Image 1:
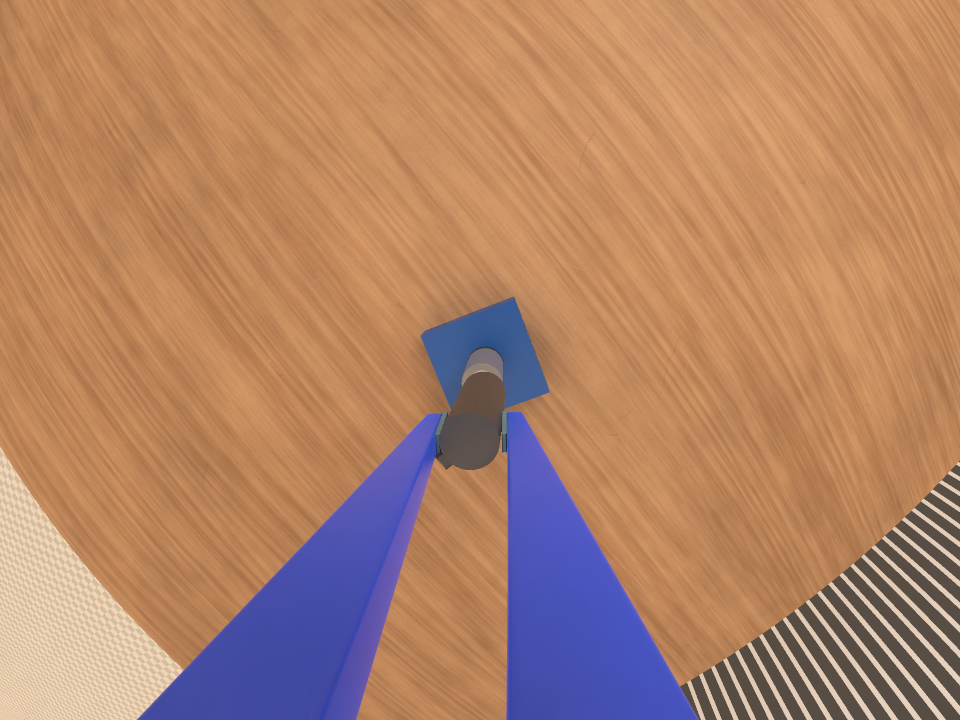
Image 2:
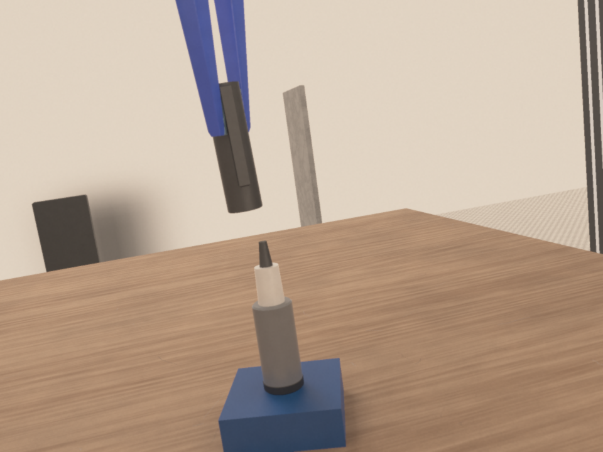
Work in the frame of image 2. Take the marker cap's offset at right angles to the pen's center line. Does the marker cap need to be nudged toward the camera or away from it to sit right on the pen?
Toward it

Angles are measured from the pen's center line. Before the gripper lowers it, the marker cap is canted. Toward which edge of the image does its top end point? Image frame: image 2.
Left

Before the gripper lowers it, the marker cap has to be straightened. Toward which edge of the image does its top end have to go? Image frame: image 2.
Right

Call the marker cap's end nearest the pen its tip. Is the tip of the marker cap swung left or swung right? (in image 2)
It's swung right.

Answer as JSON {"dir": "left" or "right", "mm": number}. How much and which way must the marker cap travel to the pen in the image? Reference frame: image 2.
{"dir": "right", "mm": 4.4}

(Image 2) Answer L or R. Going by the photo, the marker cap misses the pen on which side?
L

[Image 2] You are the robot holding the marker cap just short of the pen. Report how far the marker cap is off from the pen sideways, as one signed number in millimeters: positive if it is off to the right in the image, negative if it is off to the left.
-4.4 mm
